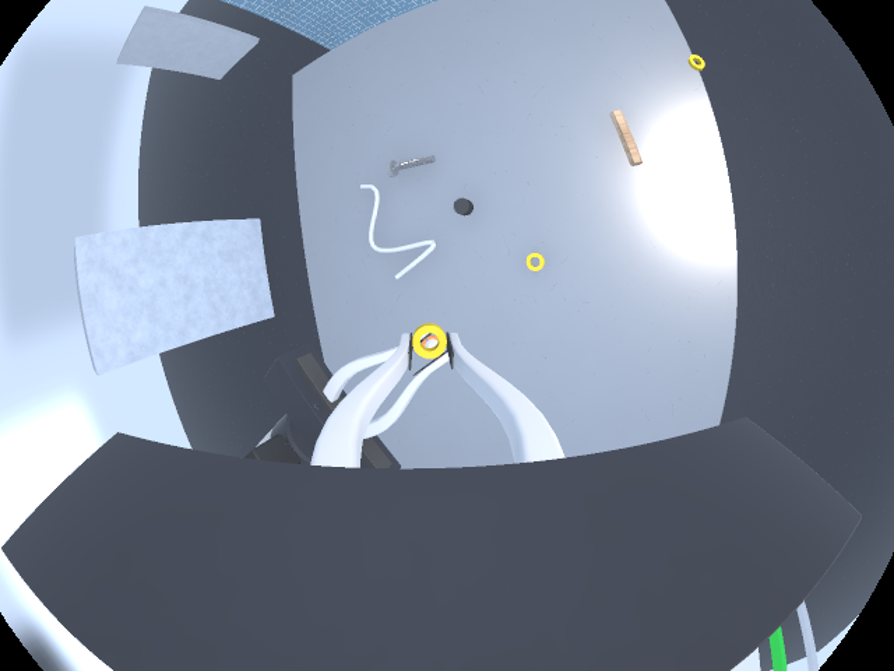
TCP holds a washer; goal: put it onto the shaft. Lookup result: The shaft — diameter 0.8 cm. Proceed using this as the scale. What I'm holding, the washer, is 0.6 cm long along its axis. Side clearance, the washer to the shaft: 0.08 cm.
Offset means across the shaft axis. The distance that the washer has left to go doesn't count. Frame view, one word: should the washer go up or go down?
down
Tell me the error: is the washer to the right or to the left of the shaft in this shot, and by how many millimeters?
To the left, 1.7 millimeters
